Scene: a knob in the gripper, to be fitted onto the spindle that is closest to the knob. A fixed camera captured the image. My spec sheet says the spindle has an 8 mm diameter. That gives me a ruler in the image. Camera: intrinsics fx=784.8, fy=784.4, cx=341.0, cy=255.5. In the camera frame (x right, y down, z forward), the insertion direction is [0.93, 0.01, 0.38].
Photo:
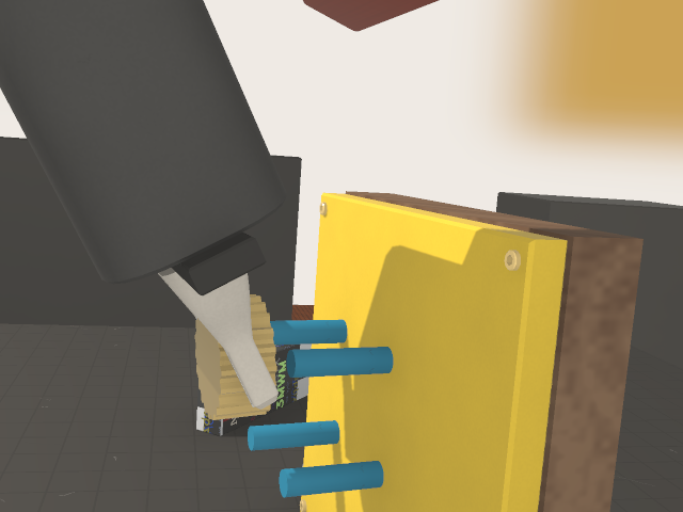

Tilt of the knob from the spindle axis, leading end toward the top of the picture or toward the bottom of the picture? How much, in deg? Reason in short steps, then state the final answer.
Leading end at (259, 353)
10 mm back along its center line: (223, 356)
If it were straight, that would be at (223, 355)
The difference has a component of 1.9 px toward the bottom of the picture
At about 3.68 px/mm, that's 1.9 / 3.68 = 0.5 mm
Its back end leans asin(0.5 / 10) = 3° that way, so its leading end points toward the top of the picture
=> 3° up
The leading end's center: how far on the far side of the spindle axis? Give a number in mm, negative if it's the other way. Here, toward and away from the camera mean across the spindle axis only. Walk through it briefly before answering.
Leading end at (259, 353), spindle at (290, 363)
Gap along the axis ≈ 10.6 mm
Pushed straight on, it lands at (295, 352)
Its miss has a component of 4.7 px nearer to the camera
Scale that way ≈ 1.12 px/mm
Offset = 4.7 / 1.12 = 4.2 mm
=> -4.2
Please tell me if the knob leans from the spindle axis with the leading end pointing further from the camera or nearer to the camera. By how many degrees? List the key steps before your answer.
If it were straight, the knob would be seen about 74° from end-on
It's seen about 75° from end-on
Its back end leans 75 - 74 = 1° further from the camera, so its leading end points nearer to the camera
=> 1° nearer
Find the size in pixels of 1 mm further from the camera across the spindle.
1.1
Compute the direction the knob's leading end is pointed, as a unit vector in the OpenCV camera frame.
[0.93, -0.04, 0.37]
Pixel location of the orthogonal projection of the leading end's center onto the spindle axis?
(255, 365)
